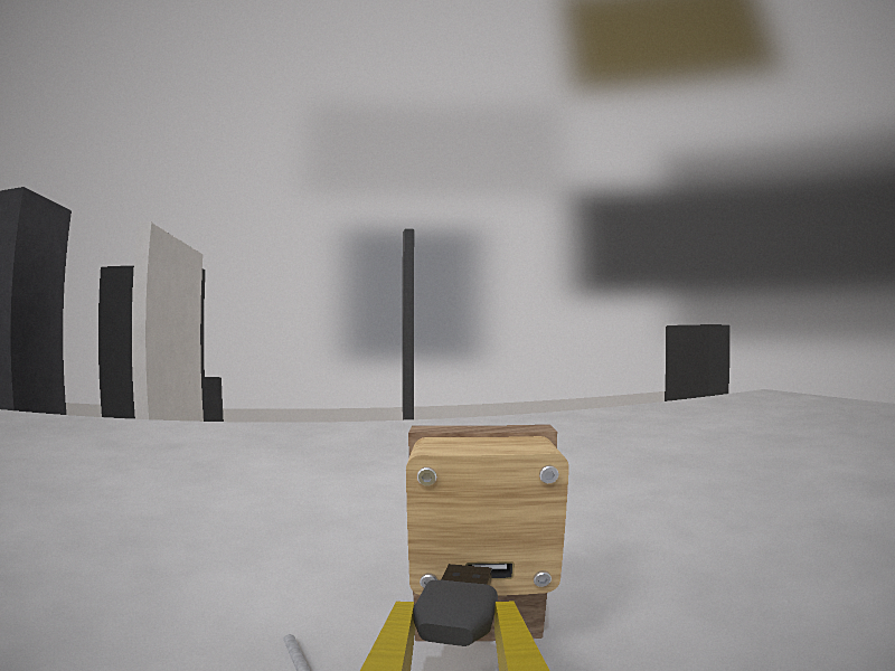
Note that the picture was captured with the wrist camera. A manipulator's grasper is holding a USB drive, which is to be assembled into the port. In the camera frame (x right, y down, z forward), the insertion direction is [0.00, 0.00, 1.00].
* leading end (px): (470, 572)
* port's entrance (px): (489, 571)
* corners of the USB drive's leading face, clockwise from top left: (448, 563), (492, 567), (491, 580), (448, 576)
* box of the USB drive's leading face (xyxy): [448, 563, 492, 580]
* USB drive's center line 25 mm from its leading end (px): (450, 623)
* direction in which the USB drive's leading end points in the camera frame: [0.21, 0.02, 0.98]
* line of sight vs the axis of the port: 31 degrees
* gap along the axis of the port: 1.4 mm
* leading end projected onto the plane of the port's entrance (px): (469, 569)
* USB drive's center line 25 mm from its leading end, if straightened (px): (473, 625)
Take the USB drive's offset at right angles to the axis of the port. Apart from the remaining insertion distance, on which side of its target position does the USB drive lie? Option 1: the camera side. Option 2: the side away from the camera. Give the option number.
1
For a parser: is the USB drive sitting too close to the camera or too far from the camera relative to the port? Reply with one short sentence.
It is too close to the camera.
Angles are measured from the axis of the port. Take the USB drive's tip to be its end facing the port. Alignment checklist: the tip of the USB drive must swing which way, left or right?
left
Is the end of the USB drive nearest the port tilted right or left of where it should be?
right
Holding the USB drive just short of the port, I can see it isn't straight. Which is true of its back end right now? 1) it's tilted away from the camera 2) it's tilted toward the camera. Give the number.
2
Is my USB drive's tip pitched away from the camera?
Yes.
